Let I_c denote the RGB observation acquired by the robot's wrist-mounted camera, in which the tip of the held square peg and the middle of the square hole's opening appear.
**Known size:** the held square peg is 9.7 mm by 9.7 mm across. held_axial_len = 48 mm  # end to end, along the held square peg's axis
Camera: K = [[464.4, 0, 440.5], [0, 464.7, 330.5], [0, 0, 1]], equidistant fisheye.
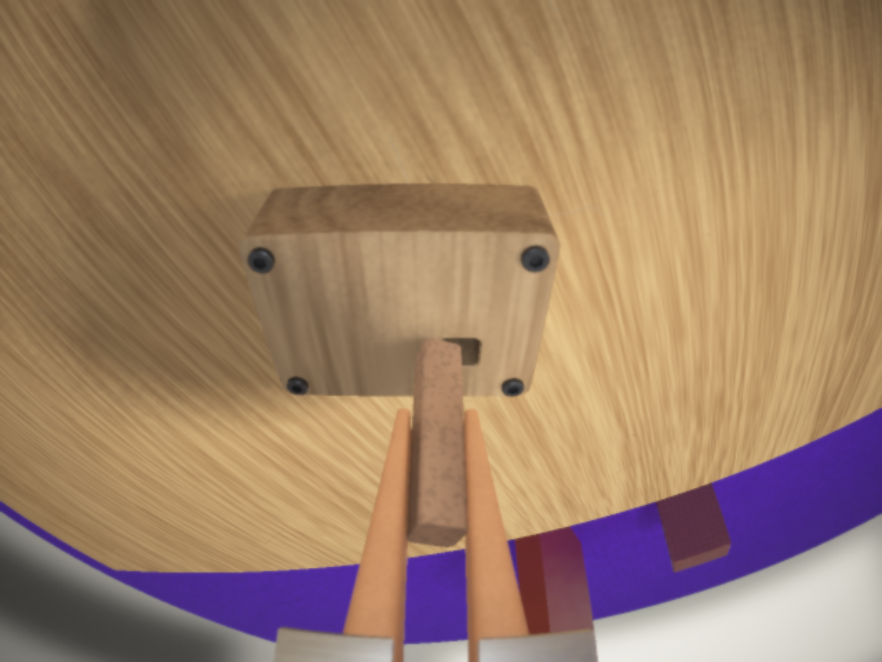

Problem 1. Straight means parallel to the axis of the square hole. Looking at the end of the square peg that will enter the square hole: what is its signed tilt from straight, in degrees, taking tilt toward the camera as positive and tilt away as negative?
-2°
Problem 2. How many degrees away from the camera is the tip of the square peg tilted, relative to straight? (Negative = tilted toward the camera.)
2°
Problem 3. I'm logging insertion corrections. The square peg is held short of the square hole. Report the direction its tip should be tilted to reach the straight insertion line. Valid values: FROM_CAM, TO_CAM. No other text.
TO_CAM
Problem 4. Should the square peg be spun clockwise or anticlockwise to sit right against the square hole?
anticlockwise
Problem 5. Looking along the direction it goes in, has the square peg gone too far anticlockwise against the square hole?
No
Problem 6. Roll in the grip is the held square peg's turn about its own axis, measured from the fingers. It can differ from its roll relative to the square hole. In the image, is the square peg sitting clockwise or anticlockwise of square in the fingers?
clockwise
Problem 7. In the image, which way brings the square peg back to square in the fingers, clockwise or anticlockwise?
anticlockwise
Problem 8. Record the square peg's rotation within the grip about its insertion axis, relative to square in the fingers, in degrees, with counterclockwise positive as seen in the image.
-18°
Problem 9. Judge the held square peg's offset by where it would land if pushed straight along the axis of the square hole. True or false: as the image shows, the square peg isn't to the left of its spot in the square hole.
False
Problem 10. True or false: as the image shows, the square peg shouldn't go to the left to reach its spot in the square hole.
True
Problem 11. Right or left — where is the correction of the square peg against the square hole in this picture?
Right
